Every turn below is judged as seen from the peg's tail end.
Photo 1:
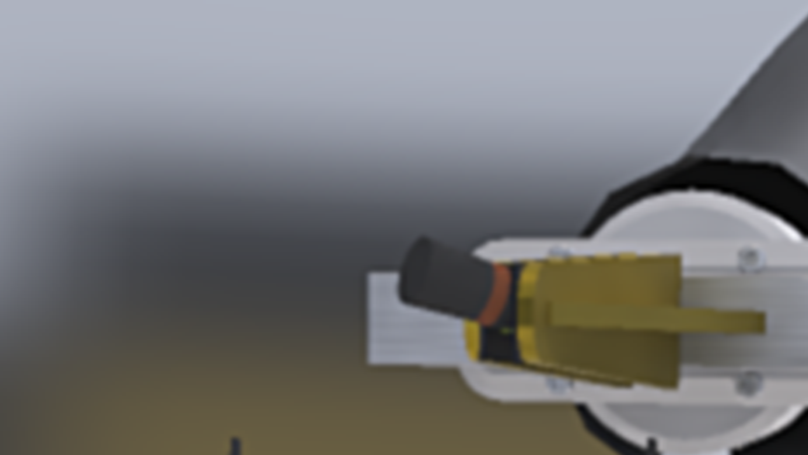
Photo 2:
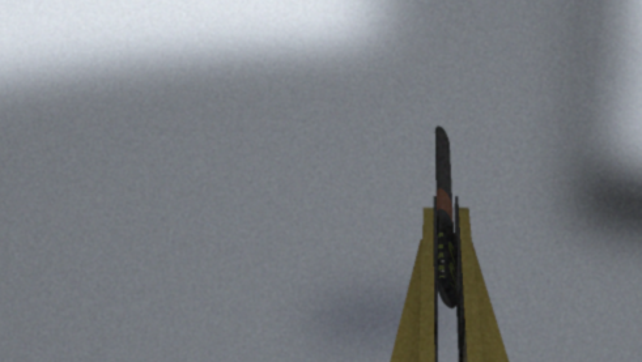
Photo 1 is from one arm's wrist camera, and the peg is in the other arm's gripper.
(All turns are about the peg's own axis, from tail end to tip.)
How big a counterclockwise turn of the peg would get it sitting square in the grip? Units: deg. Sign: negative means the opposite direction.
-18
